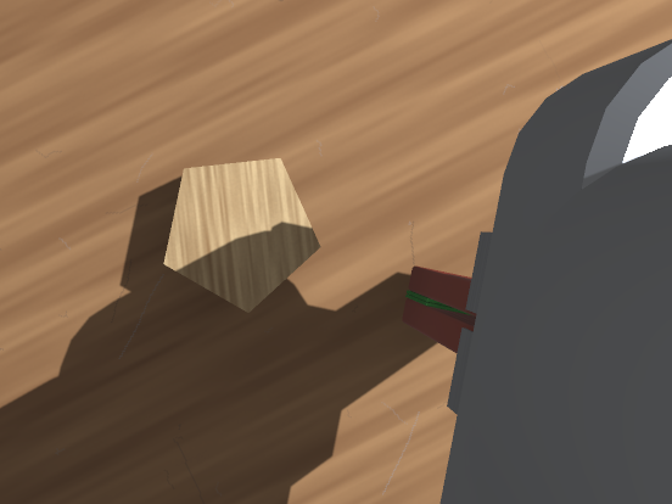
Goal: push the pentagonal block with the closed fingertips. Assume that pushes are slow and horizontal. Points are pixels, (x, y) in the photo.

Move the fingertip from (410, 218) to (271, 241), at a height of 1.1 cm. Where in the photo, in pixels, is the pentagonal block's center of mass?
(238, 229)

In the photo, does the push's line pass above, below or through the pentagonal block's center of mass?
Below it

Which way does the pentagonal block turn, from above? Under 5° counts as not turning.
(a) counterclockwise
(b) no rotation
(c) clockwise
c
